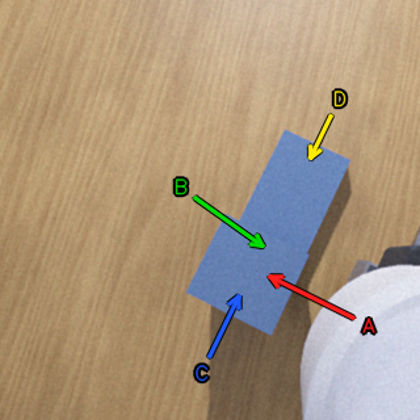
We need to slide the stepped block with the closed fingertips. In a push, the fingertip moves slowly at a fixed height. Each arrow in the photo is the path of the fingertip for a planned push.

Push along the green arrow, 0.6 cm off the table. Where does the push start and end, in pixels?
From (195, 197) to (262, 245)

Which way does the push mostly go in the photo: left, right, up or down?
right

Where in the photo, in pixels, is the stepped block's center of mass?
(265, 249)

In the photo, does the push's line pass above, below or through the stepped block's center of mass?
Through it

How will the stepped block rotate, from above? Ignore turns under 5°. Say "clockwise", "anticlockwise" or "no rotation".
no rotation
